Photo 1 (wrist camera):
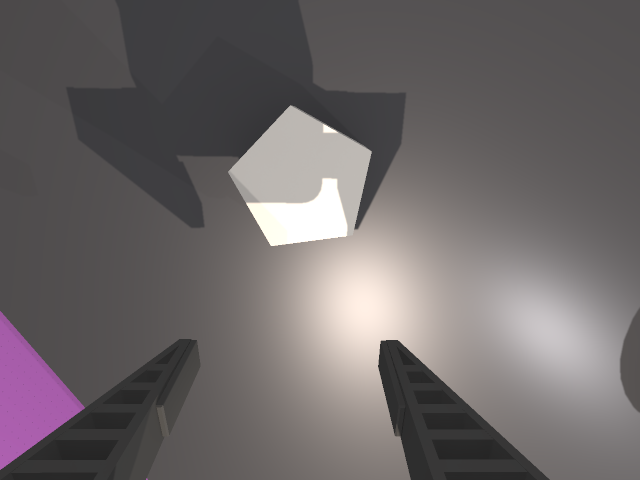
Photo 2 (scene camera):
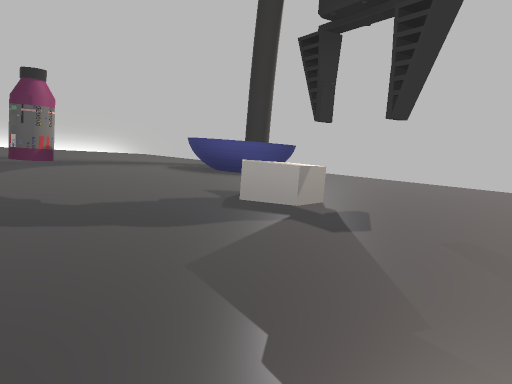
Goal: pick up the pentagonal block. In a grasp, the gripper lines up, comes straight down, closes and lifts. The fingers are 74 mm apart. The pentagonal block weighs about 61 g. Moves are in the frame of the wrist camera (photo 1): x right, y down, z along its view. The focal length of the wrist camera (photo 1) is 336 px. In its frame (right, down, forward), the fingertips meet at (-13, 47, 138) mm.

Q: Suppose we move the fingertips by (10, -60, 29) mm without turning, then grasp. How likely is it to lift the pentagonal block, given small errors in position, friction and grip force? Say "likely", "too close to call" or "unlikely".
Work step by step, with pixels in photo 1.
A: Open fingertips: (239, 211) and (388, 213)
Their height above the table: 14 mm
Way in: clear.
The fingers overlap it by 12 mm from their tips.
Width at the pads: 50 mm
Once gripped, the pads press on it about 20° from head-on.
Weight: about 61 g
Center of mass: (303, 179), 16 mm horizontally from the middle of where it's gripped
The pads can hold that.
Answer: likely

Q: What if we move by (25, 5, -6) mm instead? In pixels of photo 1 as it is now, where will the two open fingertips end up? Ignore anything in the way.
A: (257, 371) and (444, 371)

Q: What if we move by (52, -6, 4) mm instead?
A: (324, 335) and (498, 335)

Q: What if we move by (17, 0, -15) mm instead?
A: (230, 366) and (431, 366)

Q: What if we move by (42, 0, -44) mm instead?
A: (292, 404) and (553, 405)

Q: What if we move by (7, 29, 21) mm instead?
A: (231, 399) and (386, 399)

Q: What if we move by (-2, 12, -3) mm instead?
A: (191, 385) and (374, 385)

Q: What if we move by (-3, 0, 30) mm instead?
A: (214, 332) and (362, 333)

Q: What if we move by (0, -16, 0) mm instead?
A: (199, 314) and (379, 315)
